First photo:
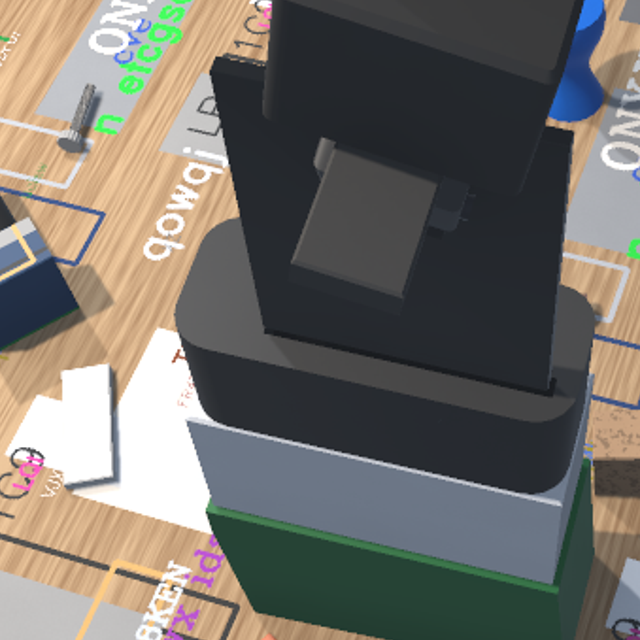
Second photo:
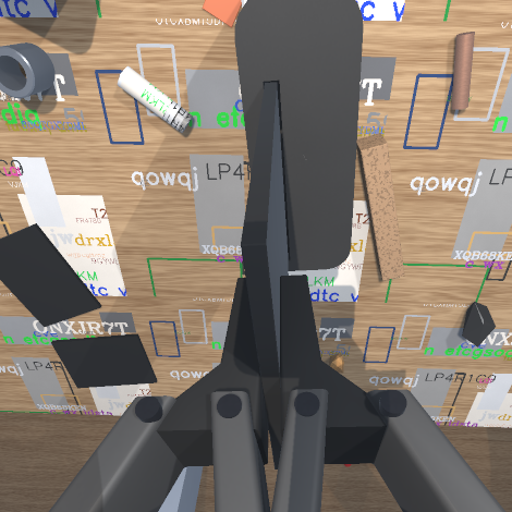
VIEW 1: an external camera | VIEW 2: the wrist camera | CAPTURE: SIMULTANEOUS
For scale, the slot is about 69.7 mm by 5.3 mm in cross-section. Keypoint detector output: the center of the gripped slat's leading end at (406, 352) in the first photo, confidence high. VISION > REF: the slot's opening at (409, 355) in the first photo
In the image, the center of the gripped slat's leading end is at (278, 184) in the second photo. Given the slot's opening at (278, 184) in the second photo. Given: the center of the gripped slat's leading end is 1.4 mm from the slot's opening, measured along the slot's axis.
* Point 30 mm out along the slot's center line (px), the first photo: (405, 287)
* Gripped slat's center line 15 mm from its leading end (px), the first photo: (404, 319)
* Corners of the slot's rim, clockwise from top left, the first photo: (270, 314), (557, 378), (552, 398), (263, 333)
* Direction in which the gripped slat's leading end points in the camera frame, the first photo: [-0.03, 0.49, 0.87]
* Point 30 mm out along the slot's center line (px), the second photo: (277, 225)
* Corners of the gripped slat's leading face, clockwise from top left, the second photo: (264, 82), (276, 81), (288, 259), (279, 260)
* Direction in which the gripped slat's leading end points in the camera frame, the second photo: [0.03, -0.66, 0.75]
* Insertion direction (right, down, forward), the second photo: [0.03, -0.66, 0.75]
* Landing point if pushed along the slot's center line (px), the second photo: (278, 182)
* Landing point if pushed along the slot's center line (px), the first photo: (406, 355)
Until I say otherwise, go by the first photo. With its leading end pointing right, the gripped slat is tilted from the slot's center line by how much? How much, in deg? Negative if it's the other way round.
0
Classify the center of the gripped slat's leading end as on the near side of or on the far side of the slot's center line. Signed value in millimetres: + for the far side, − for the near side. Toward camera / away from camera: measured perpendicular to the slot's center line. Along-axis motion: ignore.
+0.2
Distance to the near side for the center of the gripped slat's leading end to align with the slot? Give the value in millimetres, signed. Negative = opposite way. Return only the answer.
+0.2
